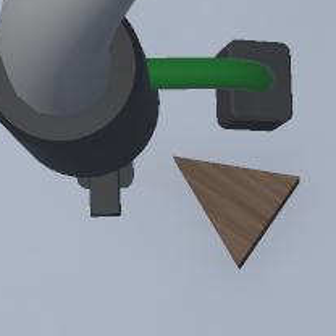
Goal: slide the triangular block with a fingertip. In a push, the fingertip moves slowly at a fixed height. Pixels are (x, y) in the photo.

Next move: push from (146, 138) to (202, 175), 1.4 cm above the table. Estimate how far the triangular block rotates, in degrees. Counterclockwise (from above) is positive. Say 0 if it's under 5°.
0
